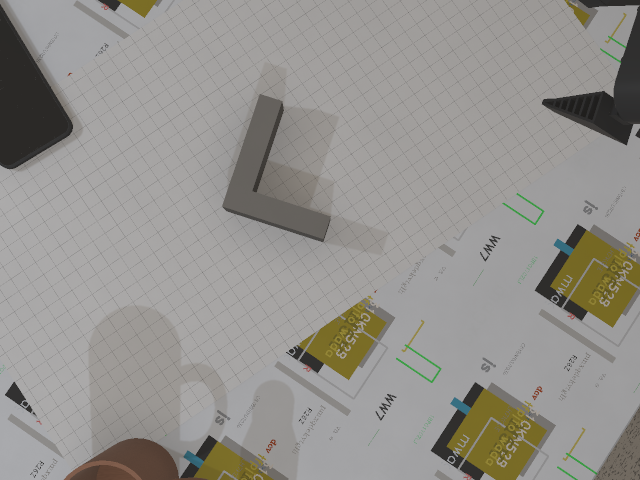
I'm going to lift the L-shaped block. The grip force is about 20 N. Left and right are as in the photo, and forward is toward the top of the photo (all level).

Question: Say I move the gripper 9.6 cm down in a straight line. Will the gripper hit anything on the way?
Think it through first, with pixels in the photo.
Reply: Path of the gripper's tip: [566, 53] to [531, 89]
Height above the table: 13.6 cm to 4.0 cm
Nothing is in the way.
Answer: No.
